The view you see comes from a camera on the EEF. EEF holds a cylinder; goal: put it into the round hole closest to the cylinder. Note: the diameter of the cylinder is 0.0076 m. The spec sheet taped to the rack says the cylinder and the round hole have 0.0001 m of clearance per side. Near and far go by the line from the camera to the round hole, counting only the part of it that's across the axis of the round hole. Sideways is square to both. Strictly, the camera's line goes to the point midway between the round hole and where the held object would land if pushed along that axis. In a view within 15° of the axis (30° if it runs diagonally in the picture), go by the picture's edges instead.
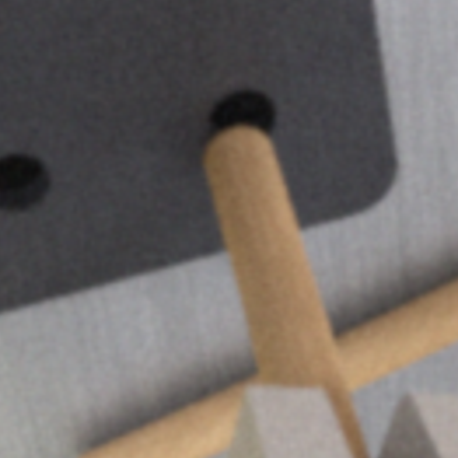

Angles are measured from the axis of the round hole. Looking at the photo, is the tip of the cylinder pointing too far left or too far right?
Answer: It's pointing too far right.
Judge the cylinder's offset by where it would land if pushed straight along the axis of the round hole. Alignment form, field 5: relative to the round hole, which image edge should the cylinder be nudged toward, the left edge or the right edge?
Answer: Right edge
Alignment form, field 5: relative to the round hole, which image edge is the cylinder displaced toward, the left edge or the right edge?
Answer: Left edge
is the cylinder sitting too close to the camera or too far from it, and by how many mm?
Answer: too far from the camera, 3.2 mm
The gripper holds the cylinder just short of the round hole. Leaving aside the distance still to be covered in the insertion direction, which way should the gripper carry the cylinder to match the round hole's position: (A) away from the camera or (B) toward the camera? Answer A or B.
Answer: B
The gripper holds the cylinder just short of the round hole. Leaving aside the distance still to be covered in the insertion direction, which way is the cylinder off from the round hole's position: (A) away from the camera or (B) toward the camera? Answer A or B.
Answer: A
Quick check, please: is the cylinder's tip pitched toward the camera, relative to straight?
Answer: No
